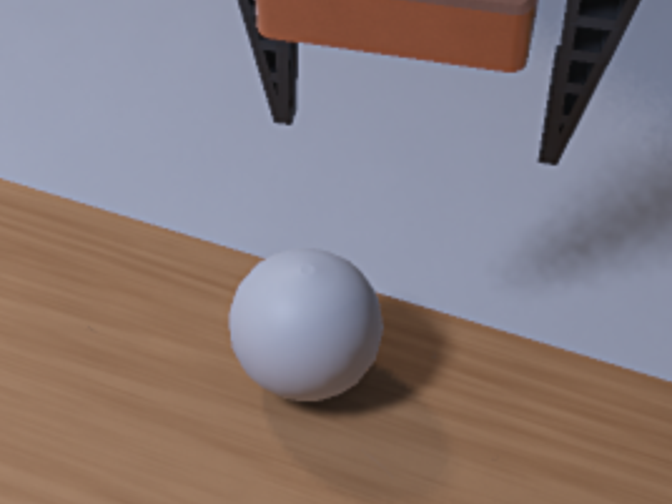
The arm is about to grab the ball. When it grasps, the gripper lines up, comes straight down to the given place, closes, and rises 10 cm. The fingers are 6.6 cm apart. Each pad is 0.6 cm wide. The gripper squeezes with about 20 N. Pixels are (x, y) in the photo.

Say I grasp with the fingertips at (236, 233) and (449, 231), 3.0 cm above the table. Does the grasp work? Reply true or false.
false
